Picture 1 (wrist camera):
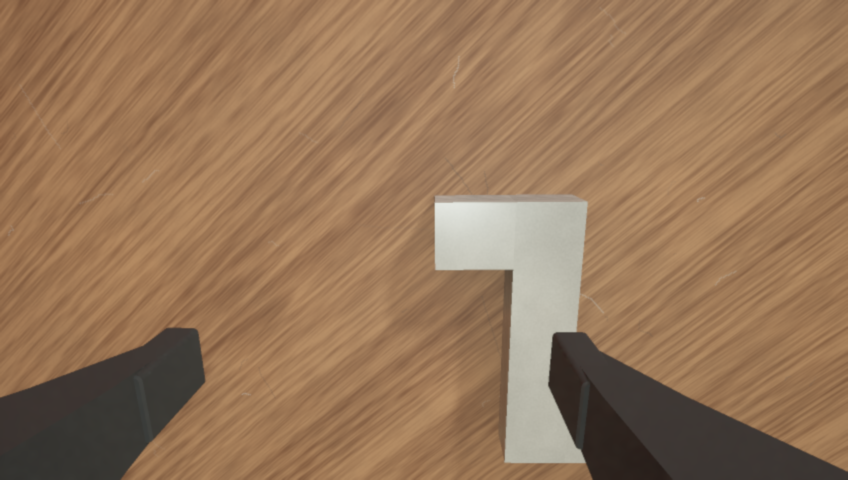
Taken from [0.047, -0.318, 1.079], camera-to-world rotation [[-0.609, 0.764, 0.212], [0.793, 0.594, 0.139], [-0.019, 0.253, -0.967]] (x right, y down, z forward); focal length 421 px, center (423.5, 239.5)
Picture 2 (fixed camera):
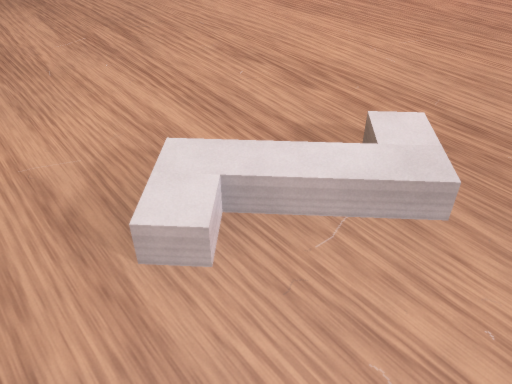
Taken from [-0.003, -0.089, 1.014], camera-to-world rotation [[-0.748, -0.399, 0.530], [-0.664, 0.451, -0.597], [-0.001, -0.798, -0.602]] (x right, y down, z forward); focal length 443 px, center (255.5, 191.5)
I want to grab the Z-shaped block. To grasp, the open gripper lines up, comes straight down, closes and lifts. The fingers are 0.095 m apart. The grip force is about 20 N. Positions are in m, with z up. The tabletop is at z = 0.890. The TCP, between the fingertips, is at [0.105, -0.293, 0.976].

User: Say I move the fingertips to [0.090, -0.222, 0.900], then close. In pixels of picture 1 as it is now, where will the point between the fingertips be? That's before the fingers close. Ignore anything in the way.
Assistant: [539, 335]

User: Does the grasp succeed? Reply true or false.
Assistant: true

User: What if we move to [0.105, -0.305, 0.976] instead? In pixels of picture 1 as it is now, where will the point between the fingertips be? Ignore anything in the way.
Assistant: [339, 333]

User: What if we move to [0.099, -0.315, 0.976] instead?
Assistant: [319, 296]

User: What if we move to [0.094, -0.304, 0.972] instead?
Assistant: [367, 302]

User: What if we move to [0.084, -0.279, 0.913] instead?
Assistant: [453, 262]

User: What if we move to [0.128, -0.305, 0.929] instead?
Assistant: [332, 321]

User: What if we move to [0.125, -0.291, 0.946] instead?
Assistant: [358, 357]

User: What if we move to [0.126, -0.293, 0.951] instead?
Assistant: [347, 364]

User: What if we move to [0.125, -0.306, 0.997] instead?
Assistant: [267, 437]
